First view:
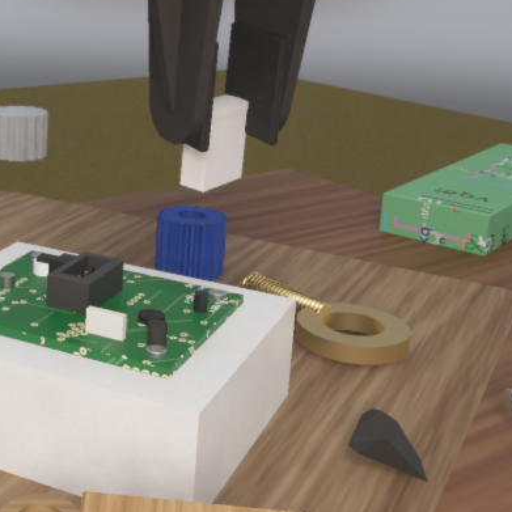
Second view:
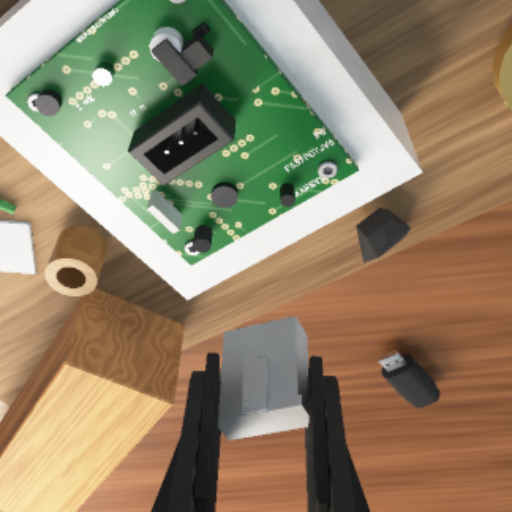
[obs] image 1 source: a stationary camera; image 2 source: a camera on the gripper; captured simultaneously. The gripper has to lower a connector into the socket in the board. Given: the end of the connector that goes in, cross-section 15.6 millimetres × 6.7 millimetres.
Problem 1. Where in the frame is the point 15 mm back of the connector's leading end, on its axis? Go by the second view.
(264, 400)

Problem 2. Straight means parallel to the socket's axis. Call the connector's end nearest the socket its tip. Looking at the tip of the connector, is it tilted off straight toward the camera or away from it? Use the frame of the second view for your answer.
Toward

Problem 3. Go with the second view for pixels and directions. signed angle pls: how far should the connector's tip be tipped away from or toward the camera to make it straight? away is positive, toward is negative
+4°

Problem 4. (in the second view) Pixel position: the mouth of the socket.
(180, 146)

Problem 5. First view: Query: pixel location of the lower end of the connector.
(210, 181)

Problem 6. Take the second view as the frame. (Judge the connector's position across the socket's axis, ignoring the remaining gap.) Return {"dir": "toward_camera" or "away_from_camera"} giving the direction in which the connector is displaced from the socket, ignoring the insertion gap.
{"dir": "away_from_camera"}

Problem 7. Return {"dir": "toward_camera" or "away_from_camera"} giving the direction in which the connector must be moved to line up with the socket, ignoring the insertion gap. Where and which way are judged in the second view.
{"dir": "toward_camera"}

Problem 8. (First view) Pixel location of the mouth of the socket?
(86, 266)

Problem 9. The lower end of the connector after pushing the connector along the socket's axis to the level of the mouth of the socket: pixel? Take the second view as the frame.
(265, 239)

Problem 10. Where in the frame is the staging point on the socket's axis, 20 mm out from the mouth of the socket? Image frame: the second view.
(169, 203)

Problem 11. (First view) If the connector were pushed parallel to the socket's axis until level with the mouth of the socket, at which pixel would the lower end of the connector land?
(203, 292)

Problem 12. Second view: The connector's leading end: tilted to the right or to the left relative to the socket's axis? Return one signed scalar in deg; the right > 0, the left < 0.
0

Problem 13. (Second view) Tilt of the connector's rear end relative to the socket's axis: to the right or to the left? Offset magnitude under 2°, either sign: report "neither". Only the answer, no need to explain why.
neither

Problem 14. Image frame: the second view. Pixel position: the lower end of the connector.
(265, 332)

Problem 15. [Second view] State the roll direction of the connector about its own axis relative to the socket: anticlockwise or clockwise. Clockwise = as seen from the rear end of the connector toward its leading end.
clockwise

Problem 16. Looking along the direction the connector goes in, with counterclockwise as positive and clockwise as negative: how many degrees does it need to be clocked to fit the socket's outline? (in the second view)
15°

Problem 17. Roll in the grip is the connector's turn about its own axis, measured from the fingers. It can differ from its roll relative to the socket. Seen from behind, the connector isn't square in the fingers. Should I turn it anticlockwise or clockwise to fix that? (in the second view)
clockwise

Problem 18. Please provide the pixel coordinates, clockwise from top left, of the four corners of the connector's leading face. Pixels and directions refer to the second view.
(224, 330), (295, 314), (306, 334), (237, 349)

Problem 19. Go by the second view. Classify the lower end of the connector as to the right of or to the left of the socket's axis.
right

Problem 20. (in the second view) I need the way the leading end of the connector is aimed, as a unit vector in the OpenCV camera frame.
[0.05, -0.62, 0.79]

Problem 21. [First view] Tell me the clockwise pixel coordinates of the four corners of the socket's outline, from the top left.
(60, 272), (87, 255), (111, 260), (84, 277)

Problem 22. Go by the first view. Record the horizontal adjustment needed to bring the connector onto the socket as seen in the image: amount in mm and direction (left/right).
29.8 mm left

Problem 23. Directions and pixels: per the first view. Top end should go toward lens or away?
away

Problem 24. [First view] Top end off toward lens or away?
toward
